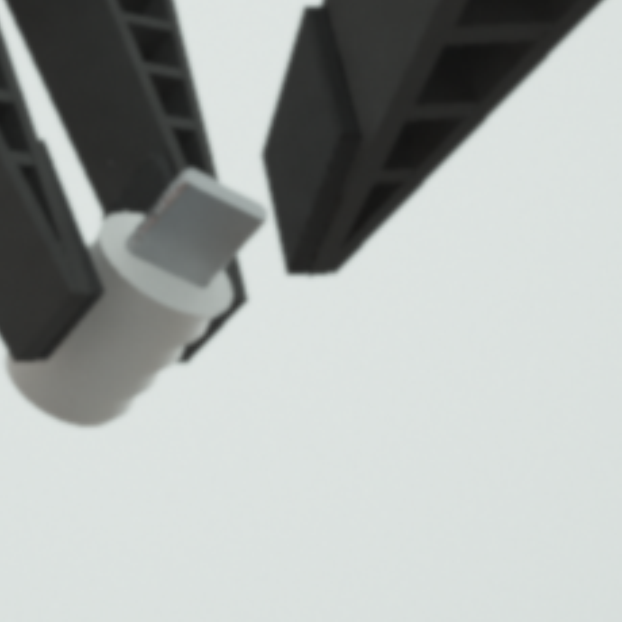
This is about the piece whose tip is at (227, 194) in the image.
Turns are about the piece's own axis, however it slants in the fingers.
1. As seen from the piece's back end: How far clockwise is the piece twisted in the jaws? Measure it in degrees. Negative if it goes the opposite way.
-27
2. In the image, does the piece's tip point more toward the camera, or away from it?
toward
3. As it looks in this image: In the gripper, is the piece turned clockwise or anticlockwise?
clockwise
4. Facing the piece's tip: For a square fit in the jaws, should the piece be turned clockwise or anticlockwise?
anticlockwise
